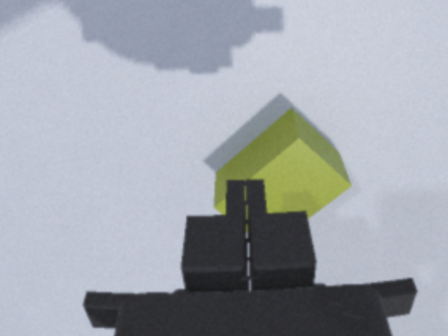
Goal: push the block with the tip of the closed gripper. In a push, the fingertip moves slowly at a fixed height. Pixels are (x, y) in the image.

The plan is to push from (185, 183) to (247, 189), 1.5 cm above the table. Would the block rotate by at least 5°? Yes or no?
Yes
